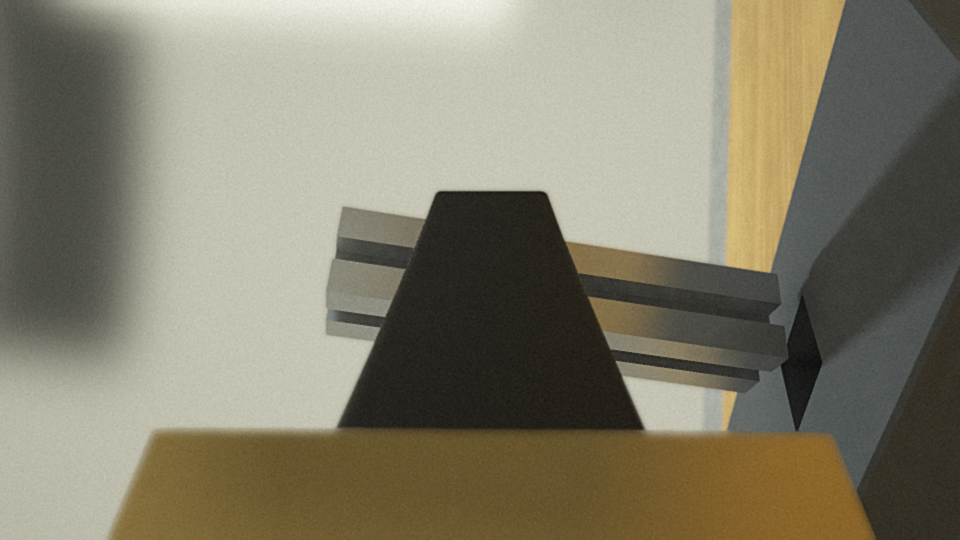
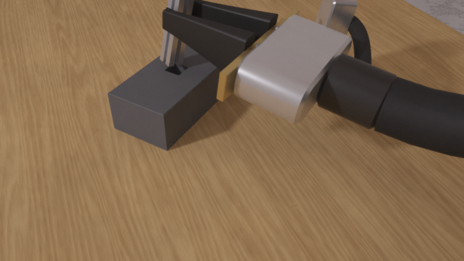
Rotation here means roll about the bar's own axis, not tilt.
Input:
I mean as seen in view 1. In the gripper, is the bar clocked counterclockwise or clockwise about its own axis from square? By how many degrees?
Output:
21° clockwise
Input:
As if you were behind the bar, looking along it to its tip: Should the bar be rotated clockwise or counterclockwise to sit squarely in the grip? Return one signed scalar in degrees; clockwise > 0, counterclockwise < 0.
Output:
-21
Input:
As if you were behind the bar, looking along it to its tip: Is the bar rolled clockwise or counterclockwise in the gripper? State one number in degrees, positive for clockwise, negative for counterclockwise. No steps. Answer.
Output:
+21
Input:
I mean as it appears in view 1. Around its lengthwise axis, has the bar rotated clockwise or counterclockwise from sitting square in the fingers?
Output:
Clockwise
